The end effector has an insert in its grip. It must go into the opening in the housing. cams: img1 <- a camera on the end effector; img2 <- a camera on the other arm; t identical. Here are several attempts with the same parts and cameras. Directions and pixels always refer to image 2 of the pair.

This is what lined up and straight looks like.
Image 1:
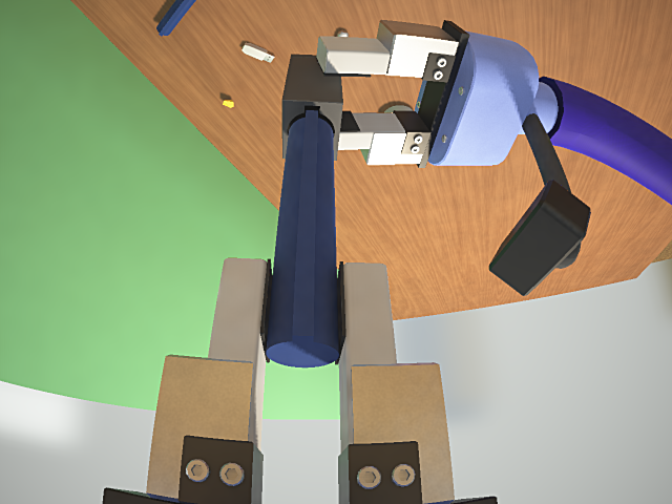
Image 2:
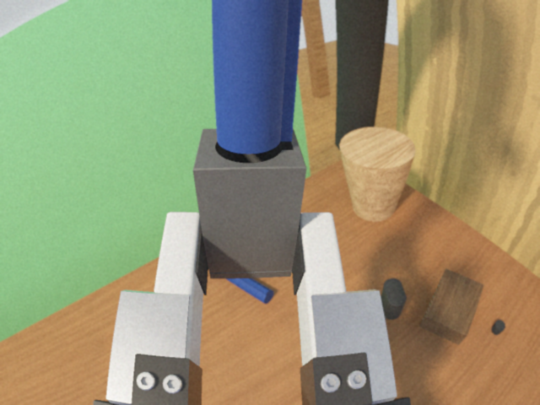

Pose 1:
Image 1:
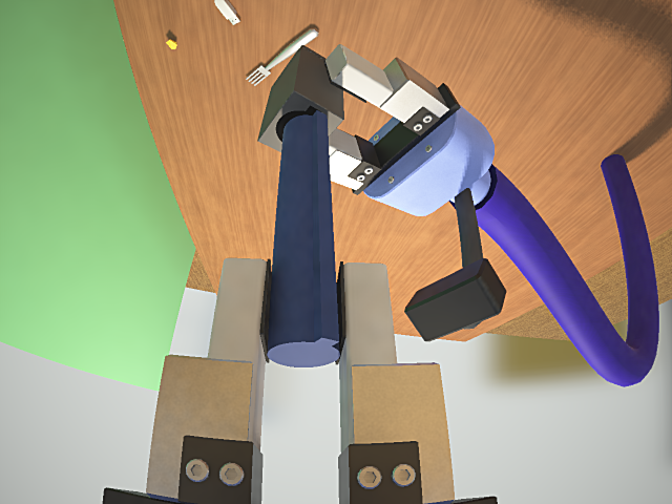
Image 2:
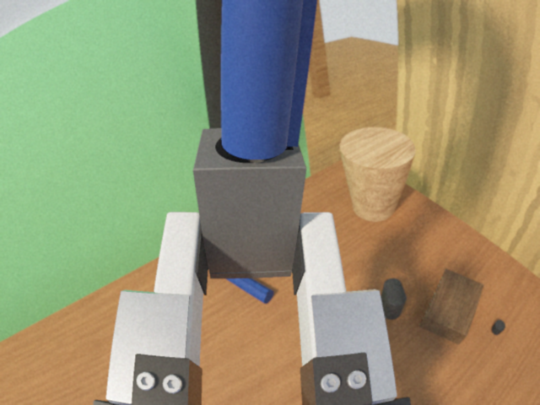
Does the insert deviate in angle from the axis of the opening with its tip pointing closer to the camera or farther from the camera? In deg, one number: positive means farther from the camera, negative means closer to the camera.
2
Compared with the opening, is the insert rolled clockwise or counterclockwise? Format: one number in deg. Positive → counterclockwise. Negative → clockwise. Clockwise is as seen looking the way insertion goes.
1
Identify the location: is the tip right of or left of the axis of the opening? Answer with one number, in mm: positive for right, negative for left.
1.8
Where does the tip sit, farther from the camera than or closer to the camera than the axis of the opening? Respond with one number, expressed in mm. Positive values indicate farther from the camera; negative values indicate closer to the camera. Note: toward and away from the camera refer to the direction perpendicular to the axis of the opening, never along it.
-2.6
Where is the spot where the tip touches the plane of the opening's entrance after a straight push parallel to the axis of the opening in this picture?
(254, 149)
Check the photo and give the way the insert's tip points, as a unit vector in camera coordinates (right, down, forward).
[-0.07, 0.75, 0.66]

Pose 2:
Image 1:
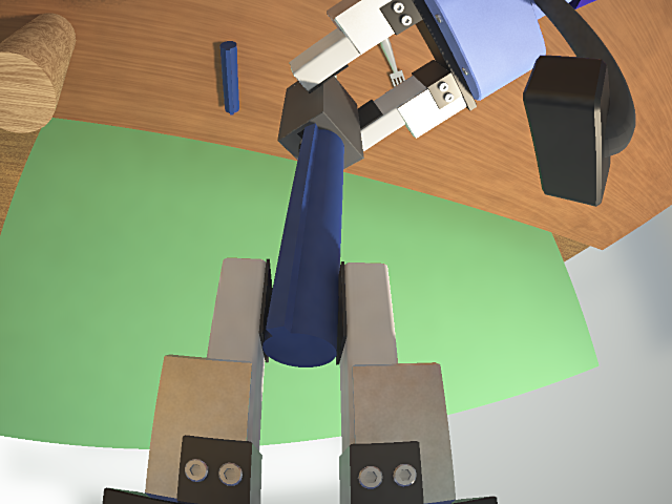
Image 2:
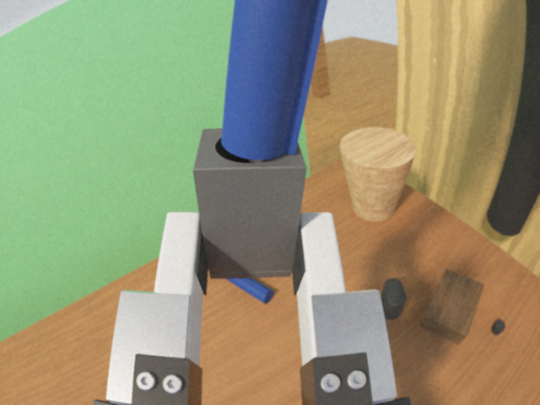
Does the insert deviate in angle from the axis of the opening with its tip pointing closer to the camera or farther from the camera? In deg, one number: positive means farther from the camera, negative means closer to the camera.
0
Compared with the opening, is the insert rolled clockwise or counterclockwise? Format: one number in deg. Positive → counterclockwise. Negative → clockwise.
-13
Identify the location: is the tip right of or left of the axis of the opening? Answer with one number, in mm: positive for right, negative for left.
1.5
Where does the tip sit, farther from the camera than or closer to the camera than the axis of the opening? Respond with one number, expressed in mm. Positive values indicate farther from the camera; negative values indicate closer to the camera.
-1.6
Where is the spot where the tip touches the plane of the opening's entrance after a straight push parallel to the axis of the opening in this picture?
(253, 147)
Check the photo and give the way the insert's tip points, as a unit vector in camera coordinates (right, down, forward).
[-0.14, 0.76, 0.63]

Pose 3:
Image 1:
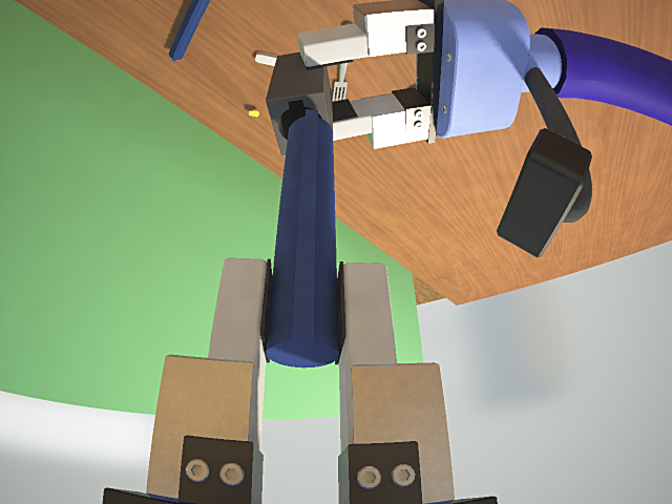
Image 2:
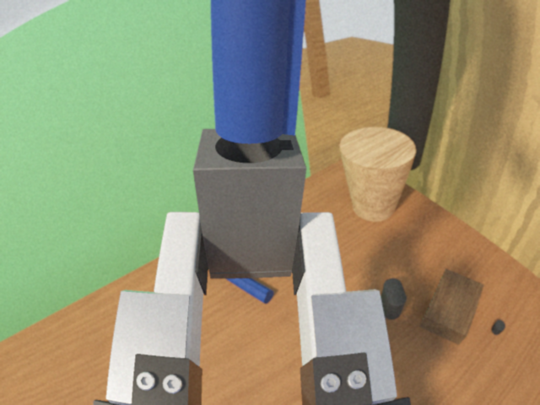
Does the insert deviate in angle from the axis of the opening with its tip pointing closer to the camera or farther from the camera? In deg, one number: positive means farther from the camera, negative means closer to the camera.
0
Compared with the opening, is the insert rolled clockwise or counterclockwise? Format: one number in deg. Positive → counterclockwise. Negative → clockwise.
-12
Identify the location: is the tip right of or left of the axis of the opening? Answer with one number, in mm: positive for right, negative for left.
0.3
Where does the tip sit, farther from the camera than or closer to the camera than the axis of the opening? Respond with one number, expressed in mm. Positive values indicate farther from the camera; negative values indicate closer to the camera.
-5.1
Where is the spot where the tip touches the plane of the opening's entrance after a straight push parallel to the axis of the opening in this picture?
(249, 152)
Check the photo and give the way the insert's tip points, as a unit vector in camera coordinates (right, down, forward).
[-0.03, 0.77, 0.64]

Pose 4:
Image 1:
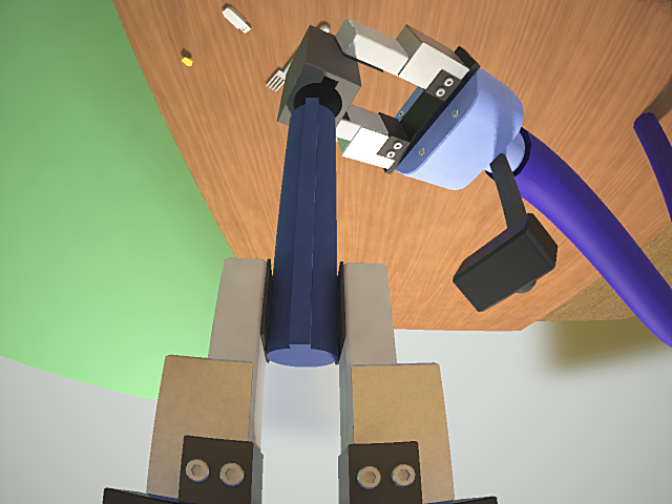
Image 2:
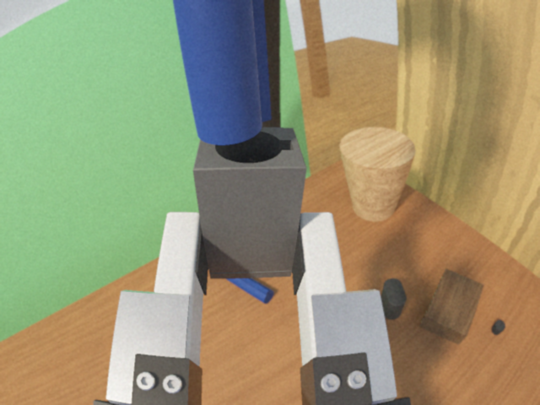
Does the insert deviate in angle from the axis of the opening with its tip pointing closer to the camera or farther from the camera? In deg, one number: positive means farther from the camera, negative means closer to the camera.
2
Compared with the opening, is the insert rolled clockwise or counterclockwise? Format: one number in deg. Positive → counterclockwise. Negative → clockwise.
24
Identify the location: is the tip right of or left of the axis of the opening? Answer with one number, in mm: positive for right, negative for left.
-6.3
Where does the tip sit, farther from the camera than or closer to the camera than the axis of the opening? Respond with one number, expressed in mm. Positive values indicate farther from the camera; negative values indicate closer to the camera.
-0.3
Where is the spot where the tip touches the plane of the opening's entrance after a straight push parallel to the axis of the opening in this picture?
(230, 146)
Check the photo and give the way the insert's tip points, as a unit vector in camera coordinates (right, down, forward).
[0.06, 0.74, 0.67]
